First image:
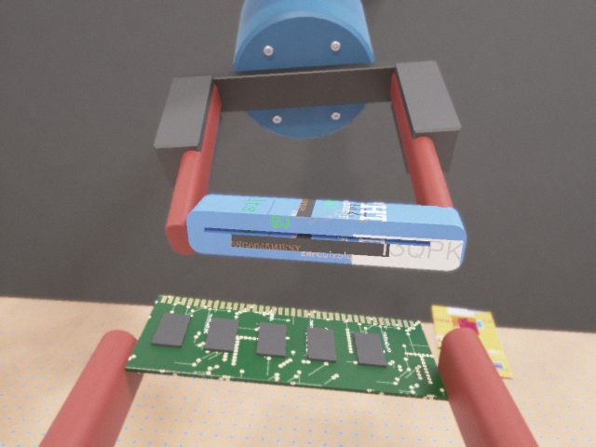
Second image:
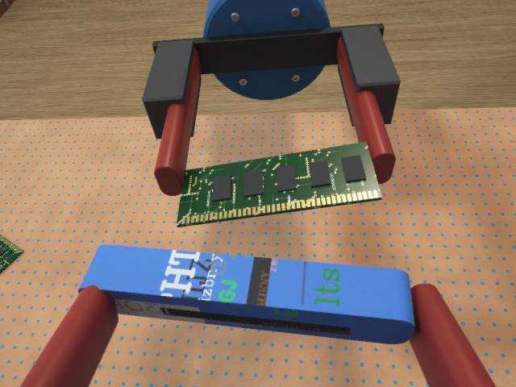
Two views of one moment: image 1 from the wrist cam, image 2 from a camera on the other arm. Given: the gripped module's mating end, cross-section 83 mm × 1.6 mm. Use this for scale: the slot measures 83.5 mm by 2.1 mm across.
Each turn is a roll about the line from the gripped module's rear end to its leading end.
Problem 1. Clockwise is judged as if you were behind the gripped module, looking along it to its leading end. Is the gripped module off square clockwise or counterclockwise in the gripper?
Clockwise
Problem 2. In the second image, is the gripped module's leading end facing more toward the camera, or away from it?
Toward
